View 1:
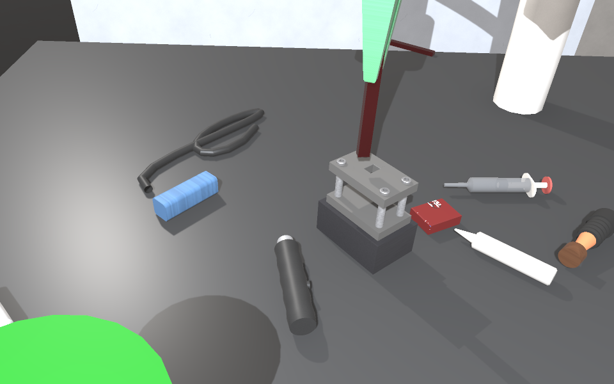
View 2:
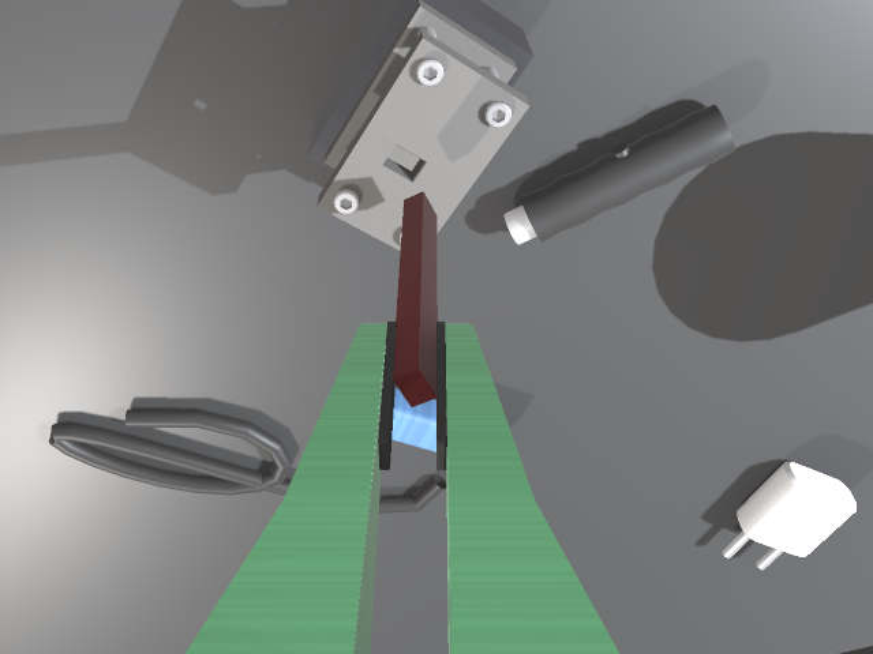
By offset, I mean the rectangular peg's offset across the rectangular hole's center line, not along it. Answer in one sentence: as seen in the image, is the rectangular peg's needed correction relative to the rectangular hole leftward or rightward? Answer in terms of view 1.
Its needed correction is rightward.

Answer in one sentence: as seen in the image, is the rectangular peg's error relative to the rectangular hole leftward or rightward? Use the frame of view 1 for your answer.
Its error is leftward.

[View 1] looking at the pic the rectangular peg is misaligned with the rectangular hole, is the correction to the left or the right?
to the right

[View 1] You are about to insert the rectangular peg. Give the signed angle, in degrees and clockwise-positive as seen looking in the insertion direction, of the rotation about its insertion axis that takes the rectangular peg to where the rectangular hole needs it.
-31°

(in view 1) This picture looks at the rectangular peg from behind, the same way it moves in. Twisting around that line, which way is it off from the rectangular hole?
Clockwise.

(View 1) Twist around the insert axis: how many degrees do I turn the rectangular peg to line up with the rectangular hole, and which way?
31°, counterclockwise

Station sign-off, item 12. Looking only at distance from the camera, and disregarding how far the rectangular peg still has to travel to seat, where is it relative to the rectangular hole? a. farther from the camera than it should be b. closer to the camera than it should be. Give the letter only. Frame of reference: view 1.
b

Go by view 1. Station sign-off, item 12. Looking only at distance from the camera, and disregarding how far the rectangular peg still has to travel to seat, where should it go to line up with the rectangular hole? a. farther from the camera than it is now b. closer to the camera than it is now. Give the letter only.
a

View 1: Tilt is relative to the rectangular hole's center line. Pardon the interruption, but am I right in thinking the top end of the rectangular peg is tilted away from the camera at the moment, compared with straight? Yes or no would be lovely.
Yes

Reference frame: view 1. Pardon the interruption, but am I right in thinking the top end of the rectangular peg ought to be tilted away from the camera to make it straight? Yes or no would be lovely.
No

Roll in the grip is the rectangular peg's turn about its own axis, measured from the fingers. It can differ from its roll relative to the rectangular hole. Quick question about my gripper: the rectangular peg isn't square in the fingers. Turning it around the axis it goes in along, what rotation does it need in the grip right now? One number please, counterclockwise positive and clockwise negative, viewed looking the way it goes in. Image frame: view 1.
-26°
